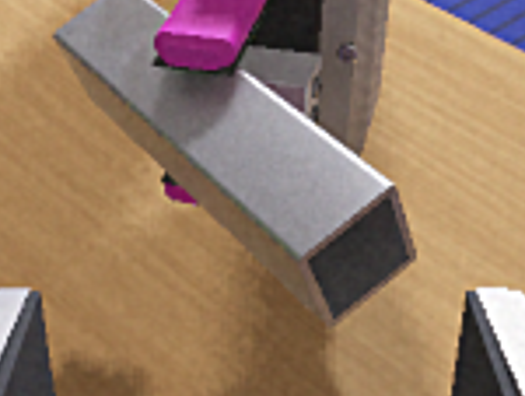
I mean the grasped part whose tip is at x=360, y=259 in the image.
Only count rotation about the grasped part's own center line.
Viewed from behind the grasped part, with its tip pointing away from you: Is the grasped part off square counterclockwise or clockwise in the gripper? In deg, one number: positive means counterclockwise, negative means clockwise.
-23
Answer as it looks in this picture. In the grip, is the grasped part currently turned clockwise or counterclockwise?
counterclockwise
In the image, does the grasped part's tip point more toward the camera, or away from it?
toward
